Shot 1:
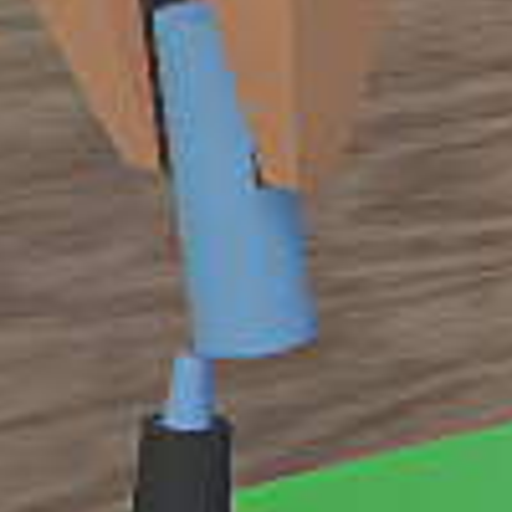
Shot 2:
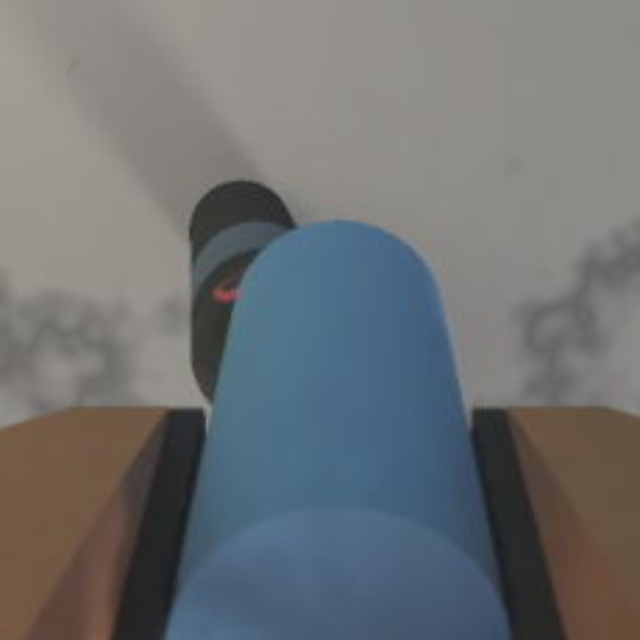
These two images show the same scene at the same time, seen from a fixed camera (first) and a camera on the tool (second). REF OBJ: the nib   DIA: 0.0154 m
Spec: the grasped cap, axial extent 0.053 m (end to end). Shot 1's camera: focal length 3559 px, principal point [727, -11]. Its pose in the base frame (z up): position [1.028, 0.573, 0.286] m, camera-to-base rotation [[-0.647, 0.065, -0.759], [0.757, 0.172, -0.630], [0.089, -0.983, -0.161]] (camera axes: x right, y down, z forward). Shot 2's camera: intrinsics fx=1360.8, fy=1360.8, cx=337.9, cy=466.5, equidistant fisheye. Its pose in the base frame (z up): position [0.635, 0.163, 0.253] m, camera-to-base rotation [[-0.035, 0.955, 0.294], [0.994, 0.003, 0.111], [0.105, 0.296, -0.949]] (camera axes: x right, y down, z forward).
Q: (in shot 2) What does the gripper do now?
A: Tilt the grasped cap's rear end 6 deg right and 9 deg toward the top of the picture, pivoting on its leading end. Shift the grasped cap 3.9 mm left and 9.3 mm toward the bottom of the picture. Then slide it straight on.
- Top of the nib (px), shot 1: [191, 353]
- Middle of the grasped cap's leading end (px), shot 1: [253, 339]
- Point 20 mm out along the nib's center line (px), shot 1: [200, 228]
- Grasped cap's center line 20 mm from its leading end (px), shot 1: [238, 216]
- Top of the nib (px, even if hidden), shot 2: [293, 418]
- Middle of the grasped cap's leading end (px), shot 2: [338, 320]
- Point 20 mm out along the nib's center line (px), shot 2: [312, 485]
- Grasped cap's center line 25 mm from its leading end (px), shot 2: [338, 439]
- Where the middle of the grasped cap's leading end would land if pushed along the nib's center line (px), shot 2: [336, 316]
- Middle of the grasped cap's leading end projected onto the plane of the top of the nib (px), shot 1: [253, 350]
